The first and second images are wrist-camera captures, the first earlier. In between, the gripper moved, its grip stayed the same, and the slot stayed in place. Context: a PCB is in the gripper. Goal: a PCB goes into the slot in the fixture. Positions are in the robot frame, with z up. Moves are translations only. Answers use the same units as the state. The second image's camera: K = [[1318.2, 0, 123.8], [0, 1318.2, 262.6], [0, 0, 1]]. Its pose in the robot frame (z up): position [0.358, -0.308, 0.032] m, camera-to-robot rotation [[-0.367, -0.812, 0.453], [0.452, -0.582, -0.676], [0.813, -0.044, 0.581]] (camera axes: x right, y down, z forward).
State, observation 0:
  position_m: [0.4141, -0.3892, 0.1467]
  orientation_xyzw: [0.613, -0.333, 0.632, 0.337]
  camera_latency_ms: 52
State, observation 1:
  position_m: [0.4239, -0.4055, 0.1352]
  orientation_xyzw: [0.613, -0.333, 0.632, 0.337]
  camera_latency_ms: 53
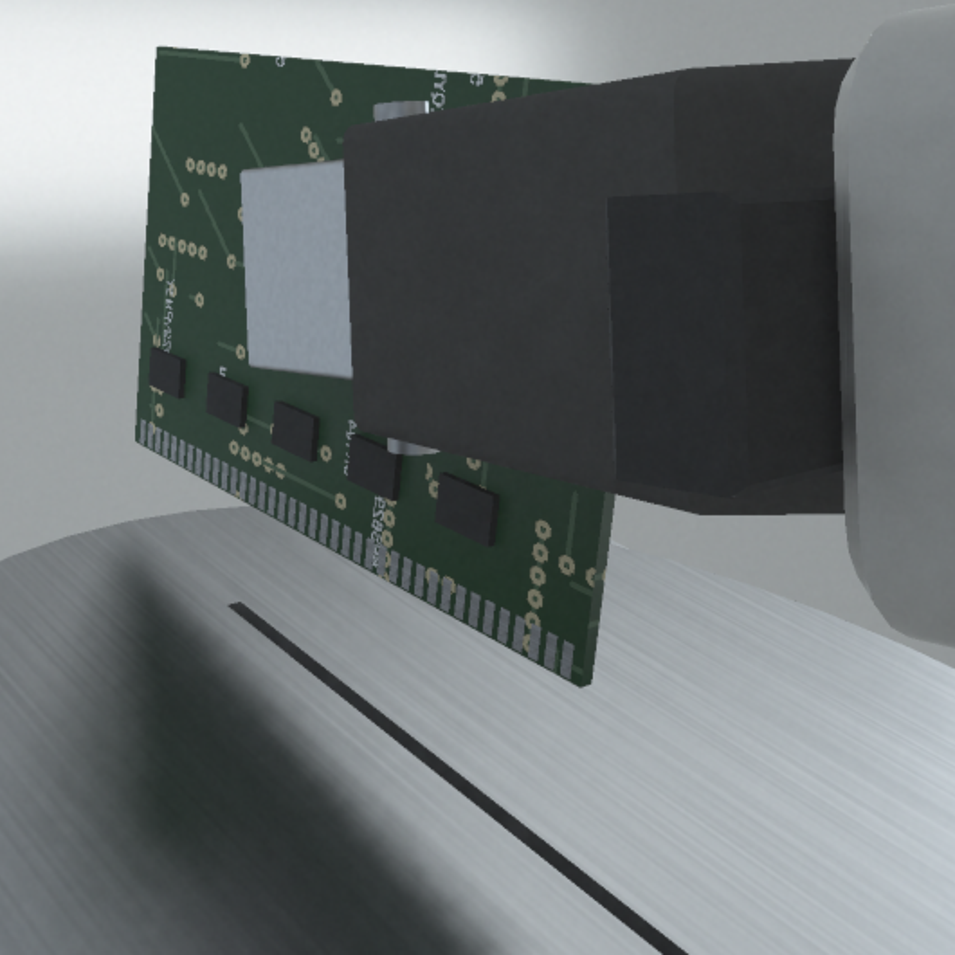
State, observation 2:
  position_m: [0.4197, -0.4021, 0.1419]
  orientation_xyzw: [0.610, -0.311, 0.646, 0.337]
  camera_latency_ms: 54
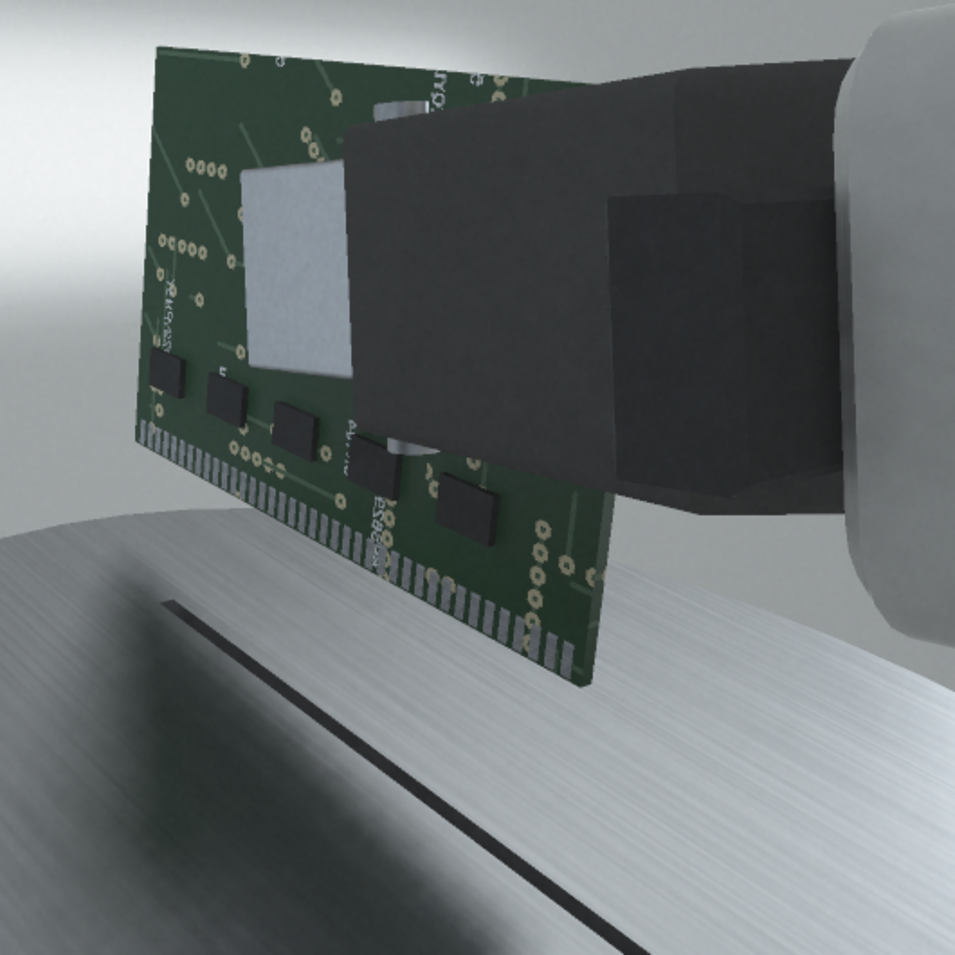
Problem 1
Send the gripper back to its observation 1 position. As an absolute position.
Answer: [0.4239, -0.4055, 0.1352]
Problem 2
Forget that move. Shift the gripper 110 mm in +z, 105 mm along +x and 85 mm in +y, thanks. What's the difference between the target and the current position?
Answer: [0.1050, 0.0850, 0.1100]
